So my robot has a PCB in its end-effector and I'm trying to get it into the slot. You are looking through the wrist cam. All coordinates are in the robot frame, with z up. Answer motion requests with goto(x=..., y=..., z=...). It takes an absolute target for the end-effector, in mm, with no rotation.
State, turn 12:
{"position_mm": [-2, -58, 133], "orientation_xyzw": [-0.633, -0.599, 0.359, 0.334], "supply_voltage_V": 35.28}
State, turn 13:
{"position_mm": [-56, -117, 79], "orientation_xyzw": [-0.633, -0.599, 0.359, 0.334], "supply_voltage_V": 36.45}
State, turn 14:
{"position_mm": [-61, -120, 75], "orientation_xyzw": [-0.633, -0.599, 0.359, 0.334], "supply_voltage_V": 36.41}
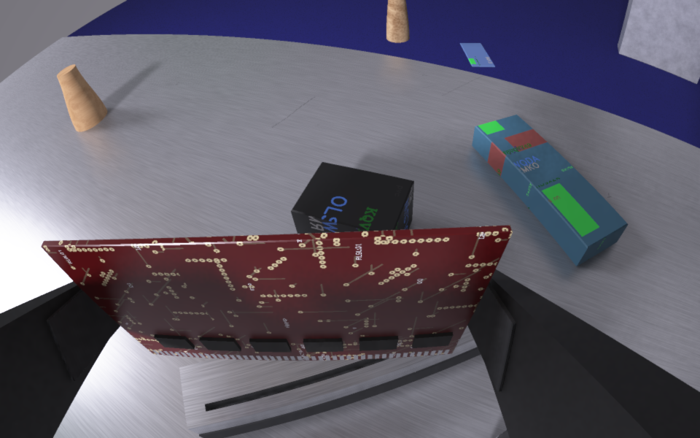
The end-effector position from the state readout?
[-61, -120, 75]
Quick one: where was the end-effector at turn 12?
[-2, -58, 133]
